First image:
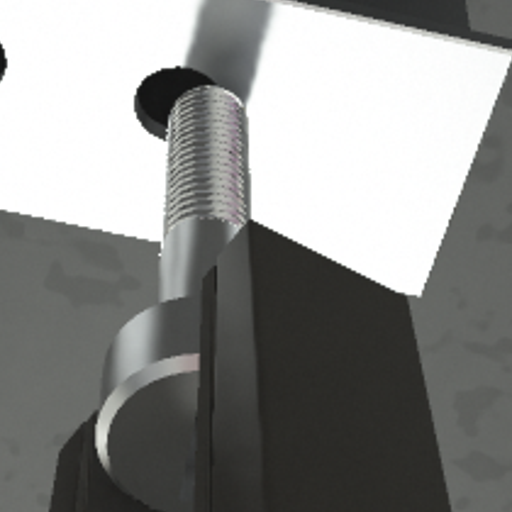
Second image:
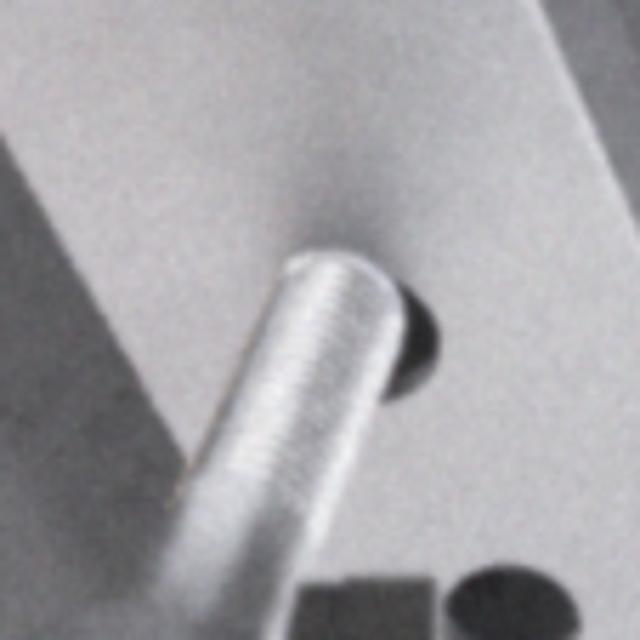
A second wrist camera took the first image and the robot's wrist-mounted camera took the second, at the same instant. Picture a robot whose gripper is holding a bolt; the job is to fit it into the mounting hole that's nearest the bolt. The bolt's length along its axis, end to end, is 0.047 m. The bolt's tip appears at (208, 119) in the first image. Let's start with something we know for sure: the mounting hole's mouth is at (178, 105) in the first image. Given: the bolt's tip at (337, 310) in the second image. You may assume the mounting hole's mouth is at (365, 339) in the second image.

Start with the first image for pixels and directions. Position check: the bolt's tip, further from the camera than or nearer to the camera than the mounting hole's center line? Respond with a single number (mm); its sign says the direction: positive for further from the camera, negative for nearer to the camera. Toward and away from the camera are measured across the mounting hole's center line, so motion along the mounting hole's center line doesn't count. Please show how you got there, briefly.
The first image: tip at (208, 119), mounting hole at (178, 105)
The second image: tip at (337, 310), mounting hole at (365, 339)
Let g be the gap along the axis, d the offset away from the first image's camera, and s the offset to the right in the first image
s ≈ 3.1 mm
In the first image it looks 0.9 mm out along the axis: 0.54 g + 0.84 d - 0.02 s = 0.9
In the second image it looks -1.3 mm out along the axis: 0.53 g - 0.55 d - 0.65 s = -1.3
Solving: g = 1.5 mm, d = 0.2 mm
=> +0.2
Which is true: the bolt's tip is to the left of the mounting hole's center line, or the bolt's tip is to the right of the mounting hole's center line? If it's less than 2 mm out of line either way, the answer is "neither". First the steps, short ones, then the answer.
Tip at (208, 119), mounting hole at (178, 105)
Gap along the axis ≈ 1.5 mm
Pushed straight in, it lands at (209, 111)
Its miss has a component of 31.2 px to the right
Scale that way ≈ 10.1 px/mm
Offset = 31.2 / 10.1 = 3.1 mm
=> right
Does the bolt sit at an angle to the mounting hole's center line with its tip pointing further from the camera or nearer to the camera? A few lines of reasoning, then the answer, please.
If it were straight, the bolt would be seen about 33° from end-on
It's seen about 29° from end-on
Its tail end leans 33 - 29 = 4° nearer to the camera, so its tip points further from the camera
=> further
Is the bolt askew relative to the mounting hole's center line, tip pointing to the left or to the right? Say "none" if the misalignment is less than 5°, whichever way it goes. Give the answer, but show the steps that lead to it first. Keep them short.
Tip at (208, 119)
20 mm back along its center line: (207, 231)
If it were straight, that would be at (193, 244)
The difference has a component of 12.0 px to the right
At about 11.57 px/mm, that's 12.0 / 11.57 = 1.0 mm
Its tail end leans asin(1.0 / 20) = 3° that way, so its tip points to the left
=> none
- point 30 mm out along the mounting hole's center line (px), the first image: (147, 301)
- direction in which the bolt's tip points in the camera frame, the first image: [-0.02, -0.50, 0.87]
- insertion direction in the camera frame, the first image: [0.04, -0.56, 0.83]
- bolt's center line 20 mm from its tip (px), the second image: (256, 501)
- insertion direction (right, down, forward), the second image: [0.00, -0.61, 0.79]
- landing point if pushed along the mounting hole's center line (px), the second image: (340, 296)
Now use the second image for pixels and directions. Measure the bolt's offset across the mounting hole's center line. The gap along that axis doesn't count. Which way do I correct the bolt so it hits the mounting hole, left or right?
right
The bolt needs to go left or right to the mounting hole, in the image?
Right
